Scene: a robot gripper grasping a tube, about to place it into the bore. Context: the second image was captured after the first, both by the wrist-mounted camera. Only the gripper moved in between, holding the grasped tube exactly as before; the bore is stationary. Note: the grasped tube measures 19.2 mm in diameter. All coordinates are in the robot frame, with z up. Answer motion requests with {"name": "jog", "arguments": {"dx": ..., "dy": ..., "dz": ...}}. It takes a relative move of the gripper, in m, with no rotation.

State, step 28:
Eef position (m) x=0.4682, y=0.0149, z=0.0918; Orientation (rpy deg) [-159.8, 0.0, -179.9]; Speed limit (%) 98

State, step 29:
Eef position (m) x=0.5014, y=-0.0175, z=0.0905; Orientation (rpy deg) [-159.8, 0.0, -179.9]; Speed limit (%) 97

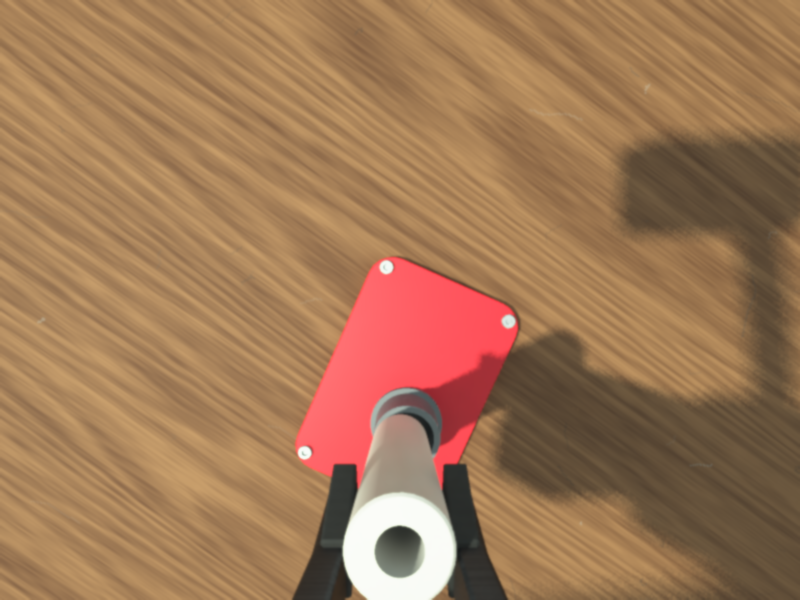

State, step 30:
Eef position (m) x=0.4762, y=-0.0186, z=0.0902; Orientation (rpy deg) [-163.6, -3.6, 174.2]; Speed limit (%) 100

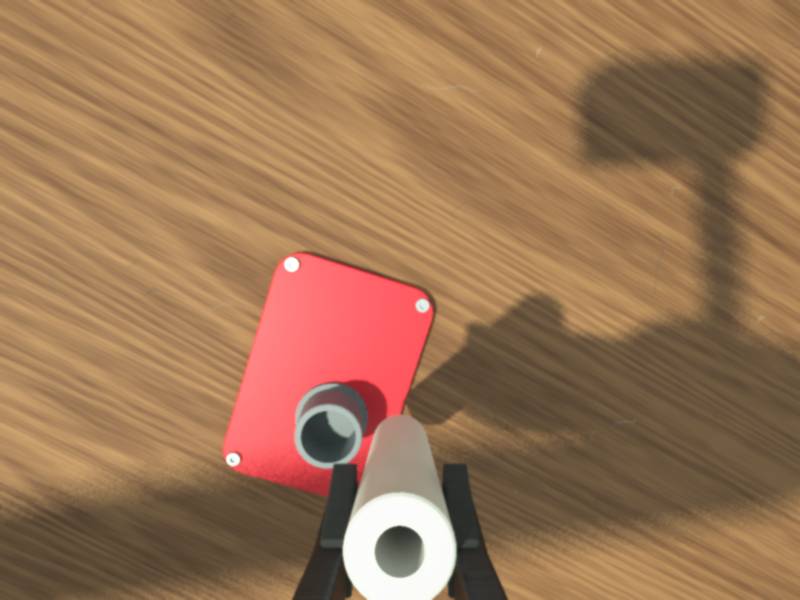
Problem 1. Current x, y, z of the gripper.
x=0.4762, y=-0.0186, z=0.0902
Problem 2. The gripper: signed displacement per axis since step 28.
x=0.0080, y=-0.0335, z=-0.0016
